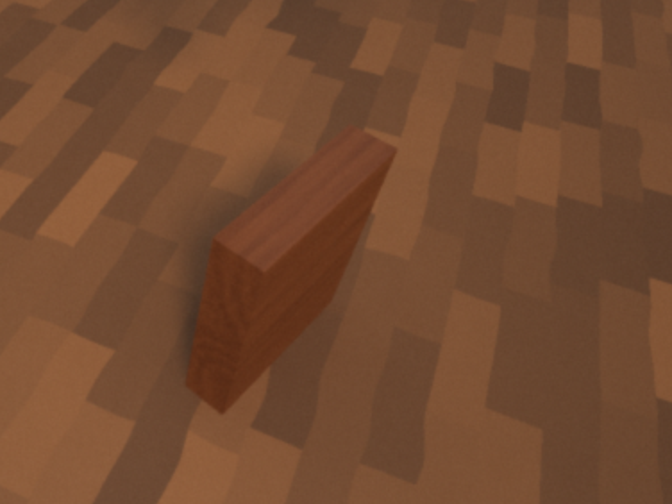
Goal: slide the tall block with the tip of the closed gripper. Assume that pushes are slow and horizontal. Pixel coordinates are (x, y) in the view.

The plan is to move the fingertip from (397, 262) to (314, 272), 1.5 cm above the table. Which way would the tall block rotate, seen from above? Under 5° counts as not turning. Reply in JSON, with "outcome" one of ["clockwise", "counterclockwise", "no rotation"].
{"outcome": "counterclockwise"}
